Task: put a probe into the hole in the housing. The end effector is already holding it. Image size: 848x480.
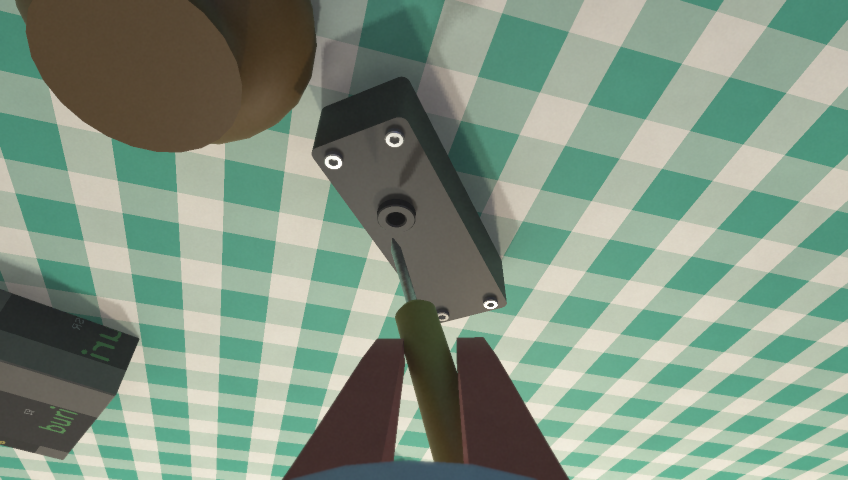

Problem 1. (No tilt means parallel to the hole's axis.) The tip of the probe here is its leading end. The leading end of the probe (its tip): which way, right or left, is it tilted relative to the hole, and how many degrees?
Left, 15°
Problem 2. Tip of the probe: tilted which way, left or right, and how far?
15° to the left
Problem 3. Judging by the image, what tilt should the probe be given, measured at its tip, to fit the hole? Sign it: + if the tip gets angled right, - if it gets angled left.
15°
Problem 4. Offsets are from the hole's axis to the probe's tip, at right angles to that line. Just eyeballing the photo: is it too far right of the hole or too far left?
It's too far left.
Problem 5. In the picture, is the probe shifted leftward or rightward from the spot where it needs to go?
It's shifted leftward.
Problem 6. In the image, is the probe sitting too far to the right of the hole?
No
